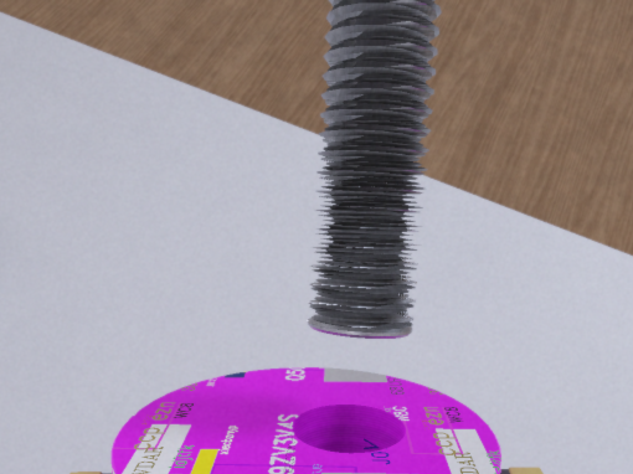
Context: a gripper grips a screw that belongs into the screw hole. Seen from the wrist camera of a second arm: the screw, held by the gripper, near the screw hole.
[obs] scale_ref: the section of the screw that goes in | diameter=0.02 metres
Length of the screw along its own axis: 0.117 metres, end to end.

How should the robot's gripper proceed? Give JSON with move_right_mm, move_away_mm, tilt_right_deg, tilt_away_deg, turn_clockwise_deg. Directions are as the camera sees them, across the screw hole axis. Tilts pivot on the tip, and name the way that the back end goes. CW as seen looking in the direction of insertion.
{"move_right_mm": -1.6, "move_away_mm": -4.3, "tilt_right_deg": -3, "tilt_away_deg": -8, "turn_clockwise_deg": 0}
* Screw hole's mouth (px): (348,426)
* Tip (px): (359,329)
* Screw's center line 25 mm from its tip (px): (369,192)
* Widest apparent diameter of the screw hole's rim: 114 px
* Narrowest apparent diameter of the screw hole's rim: 48 px
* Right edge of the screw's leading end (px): (408,333)
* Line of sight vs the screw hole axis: 65°
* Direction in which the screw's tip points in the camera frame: [-0.07, 0.99, 0.11]
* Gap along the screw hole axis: 17.4 mm
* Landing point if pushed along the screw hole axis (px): (357,417)
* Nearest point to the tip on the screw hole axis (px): (350,336)
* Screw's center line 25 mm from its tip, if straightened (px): (362,192)
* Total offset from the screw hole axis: 4.6 mm
